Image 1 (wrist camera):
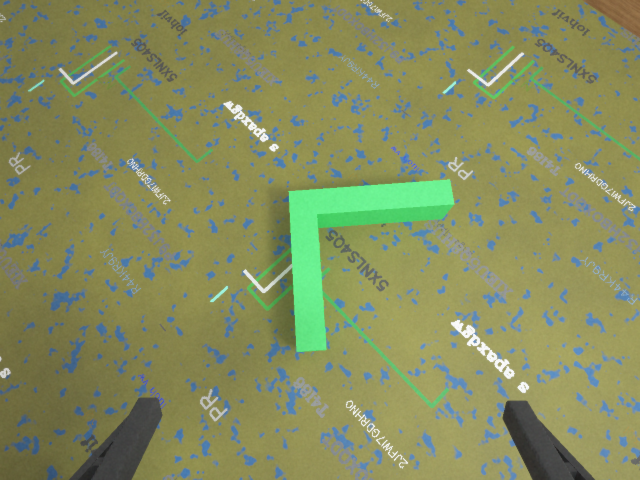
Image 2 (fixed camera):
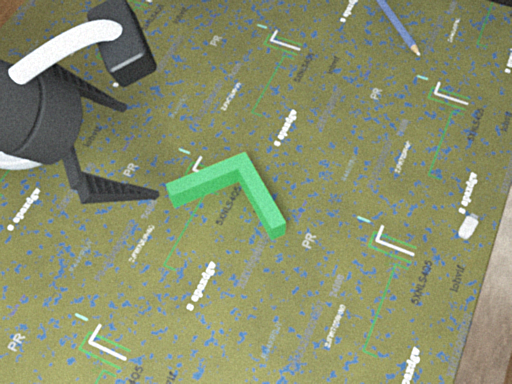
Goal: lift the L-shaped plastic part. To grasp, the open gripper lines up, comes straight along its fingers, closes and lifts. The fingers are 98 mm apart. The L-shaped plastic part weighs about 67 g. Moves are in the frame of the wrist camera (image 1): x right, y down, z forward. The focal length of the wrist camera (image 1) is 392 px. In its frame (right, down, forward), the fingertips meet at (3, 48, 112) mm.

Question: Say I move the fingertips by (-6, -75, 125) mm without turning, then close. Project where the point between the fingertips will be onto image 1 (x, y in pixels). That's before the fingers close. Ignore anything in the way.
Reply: (315, 195)

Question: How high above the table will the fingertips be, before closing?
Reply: 25 mm

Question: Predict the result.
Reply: A finger hits the L-shaped plastic part on the way in.

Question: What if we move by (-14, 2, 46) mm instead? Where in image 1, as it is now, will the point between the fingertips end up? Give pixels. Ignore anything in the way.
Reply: (292, 364)

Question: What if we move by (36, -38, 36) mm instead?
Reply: (422, 266)

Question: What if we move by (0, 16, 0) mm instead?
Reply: (331, 462)
